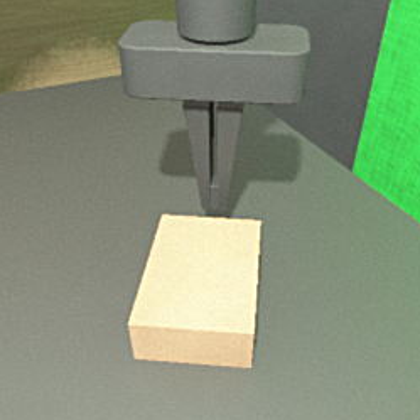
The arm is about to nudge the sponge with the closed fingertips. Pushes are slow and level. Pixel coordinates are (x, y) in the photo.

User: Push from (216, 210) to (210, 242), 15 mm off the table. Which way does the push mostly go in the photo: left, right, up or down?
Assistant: down

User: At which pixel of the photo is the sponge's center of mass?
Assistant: (202, 284)

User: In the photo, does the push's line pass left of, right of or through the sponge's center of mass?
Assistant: Through it

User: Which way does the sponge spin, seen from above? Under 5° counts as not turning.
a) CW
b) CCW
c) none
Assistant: c
